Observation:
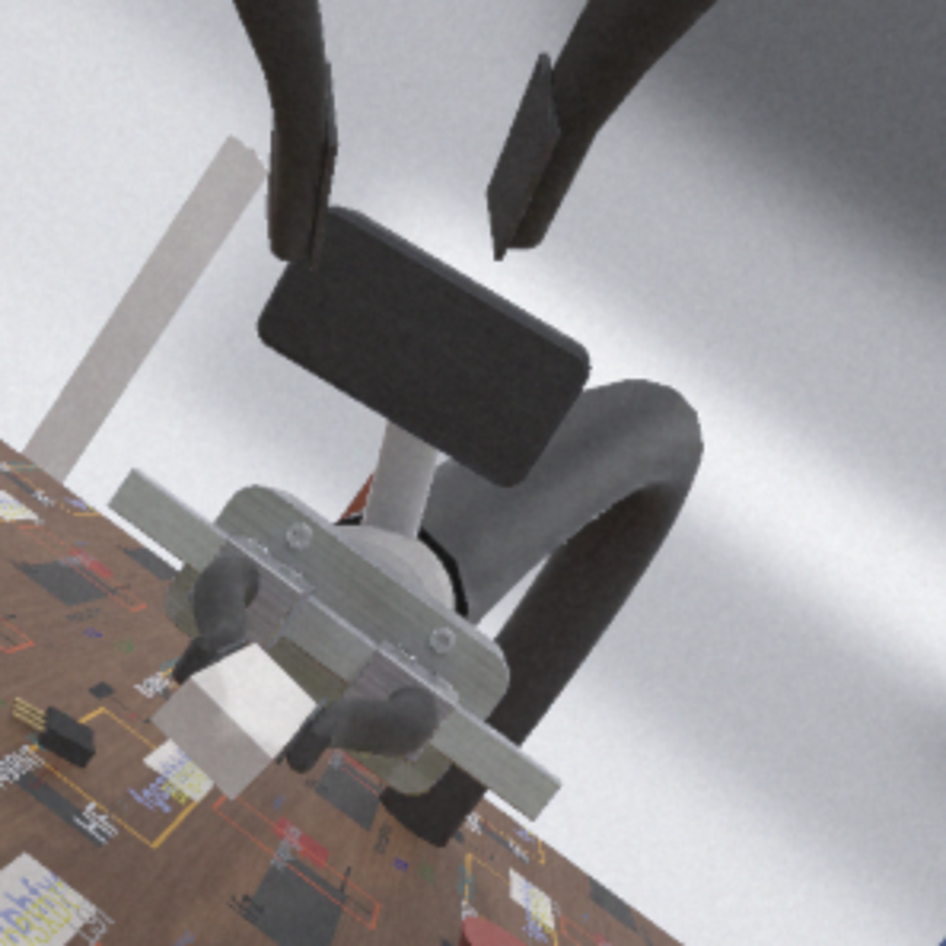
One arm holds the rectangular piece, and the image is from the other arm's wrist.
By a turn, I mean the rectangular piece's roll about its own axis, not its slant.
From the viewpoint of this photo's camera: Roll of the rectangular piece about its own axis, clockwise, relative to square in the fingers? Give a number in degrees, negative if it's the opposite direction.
8.2

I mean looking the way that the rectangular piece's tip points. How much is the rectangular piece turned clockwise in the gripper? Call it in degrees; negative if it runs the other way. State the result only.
-8.2

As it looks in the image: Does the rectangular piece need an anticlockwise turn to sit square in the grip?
yes

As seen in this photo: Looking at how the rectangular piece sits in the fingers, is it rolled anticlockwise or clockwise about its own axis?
clockwise
